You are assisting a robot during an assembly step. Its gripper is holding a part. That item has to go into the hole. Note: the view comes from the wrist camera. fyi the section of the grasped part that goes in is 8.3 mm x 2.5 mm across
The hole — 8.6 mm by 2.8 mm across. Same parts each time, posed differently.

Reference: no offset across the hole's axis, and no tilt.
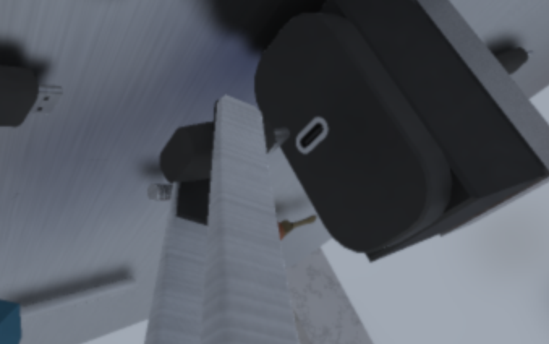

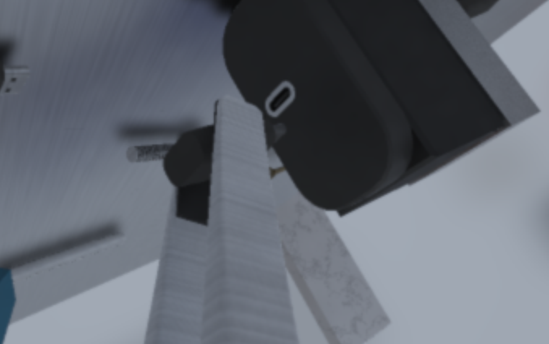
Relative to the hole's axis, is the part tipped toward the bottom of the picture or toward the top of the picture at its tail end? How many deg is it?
2° up
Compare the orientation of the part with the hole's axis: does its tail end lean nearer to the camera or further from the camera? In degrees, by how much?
5° nearer
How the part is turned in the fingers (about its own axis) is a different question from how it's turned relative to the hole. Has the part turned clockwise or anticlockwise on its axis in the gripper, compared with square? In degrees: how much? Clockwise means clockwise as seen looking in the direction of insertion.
2° clockwise
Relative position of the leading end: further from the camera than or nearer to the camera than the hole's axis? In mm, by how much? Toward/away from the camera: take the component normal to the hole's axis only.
3.7 mm nearer

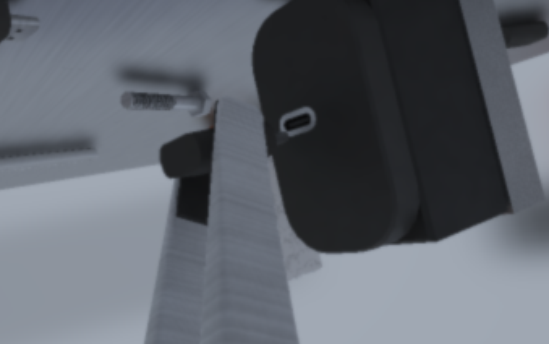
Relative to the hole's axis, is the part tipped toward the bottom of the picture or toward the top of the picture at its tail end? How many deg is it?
1° down
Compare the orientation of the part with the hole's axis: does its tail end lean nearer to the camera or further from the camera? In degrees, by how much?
4° nearer
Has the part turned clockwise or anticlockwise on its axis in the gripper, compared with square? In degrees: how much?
19° clockwise
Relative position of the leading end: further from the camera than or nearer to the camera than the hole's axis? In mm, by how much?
3.4 mm further

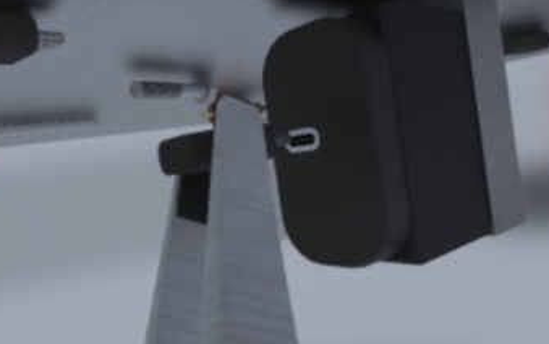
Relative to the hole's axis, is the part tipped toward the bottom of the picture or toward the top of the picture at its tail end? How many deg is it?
0°
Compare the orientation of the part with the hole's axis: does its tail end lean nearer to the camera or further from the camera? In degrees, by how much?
0°
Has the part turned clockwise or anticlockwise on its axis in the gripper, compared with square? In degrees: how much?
26° clockwise
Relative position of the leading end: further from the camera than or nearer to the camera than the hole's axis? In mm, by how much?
1.6 mm nearer
